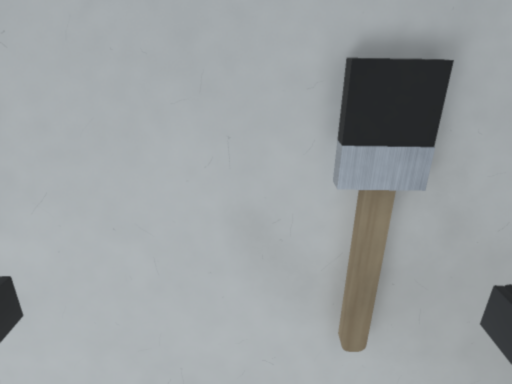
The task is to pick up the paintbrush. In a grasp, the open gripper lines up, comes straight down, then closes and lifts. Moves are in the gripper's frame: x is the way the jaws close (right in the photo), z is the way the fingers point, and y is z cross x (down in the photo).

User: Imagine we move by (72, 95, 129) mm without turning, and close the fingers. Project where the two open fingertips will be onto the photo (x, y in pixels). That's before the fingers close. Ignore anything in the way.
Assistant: (279, 281) and (436, 284)

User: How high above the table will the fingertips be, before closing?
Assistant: 7 mm

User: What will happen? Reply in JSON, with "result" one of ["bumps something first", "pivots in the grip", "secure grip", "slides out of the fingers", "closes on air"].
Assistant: {"result": "secure grip"}

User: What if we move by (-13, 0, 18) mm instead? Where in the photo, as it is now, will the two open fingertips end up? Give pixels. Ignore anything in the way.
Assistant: (10, 252) and (398, 259)

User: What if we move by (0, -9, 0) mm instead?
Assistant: (8, 262) and (496, 271)

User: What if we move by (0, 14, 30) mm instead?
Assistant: (88, 266) and (417, 272)

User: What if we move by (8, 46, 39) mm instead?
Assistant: (133, 323) and (410, 328)
